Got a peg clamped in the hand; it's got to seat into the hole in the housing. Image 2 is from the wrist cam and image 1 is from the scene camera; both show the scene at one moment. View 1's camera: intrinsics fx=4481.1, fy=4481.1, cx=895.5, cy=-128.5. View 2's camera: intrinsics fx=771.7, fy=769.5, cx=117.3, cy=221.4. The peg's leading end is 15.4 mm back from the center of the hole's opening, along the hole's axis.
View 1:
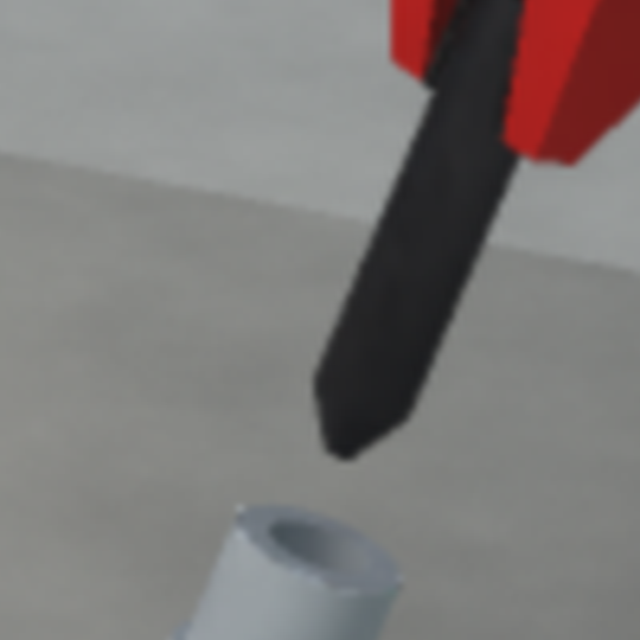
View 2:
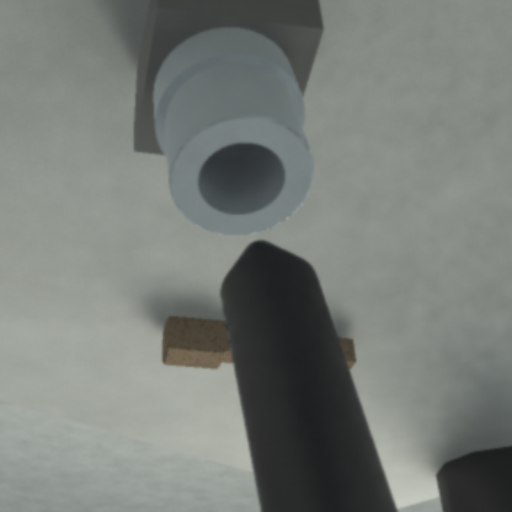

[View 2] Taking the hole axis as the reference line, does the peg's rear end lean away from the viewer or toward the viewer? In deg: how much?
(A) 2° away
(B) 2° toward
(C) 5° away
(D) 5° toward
A
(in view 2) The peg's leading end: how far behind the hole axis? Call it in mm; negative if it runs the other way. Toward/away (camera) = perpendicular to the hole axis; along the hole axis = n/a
4.2
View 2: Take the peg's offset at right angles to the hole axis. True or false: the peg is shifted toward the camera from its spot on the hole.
False
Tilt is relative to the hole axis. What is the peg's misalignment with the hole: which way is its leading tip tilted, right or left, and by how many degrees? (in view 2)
Left, 2 degrees
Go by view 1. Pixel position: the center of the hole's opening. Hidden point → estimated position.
(320, 547)
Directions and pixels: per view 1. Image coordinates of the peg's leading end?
(338, 452)
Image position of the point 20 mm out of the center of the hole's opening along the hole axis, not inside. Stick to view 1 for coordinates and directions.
(371, 425)
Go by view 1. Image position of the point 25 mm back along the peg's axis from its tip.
(402, 300)
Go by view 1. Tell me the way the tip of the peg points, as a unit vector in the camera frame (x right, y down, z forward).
[-0.39, 0.89, 0.22]
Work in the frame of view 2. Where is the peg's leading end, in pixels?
(259, 251)
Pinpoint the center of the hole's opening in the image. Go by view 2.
(241, 179)
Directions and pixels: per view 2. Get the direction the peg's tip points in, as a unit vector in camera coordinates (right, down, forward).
[-0.02, -0.61, 0.79]
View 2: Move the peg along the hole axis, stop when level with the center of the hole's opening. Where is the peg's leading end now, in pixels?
(247, 197)
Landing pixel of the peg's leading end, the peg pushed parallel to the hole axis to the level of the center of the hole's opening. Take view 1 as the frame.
(298, 546)
